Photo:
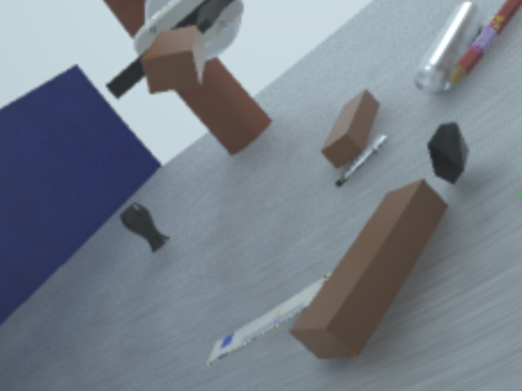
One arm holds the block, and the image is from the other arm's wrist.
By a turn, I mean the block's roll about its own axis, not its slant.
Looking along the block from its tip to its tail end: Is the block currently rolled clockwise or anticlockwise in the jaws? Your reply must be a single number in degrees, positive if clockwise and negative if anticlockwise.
+29

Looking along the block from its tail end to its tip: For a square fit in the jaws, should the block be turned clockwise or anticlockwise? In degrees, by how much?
Clockwise, 29°

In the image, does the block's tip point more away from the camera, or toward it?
Toward

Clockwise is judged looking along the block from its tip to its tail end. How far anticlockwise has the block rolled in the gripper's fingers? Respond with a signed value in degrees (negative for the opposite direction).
-29

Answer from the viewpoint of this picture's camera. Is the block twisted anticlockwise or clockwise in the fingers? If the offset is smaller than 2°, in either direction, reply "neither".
Clockwise
